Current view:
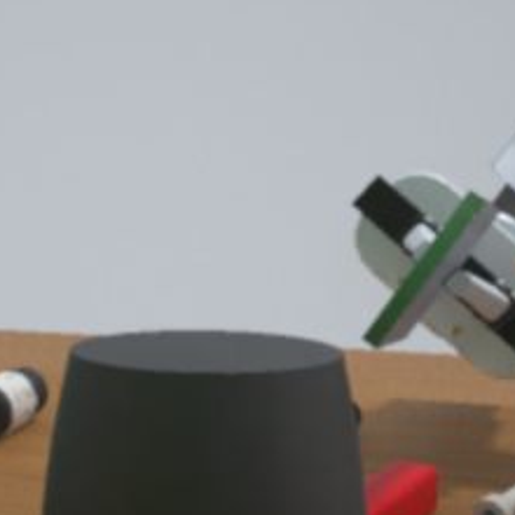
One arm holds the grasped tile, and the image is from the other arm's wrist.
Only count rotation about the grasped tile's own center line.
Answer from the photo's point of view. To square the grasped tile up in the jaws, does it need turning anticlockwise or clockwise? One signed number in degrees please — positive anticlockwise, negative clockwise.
-8
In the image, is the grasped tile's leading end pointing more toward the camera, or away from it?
toward
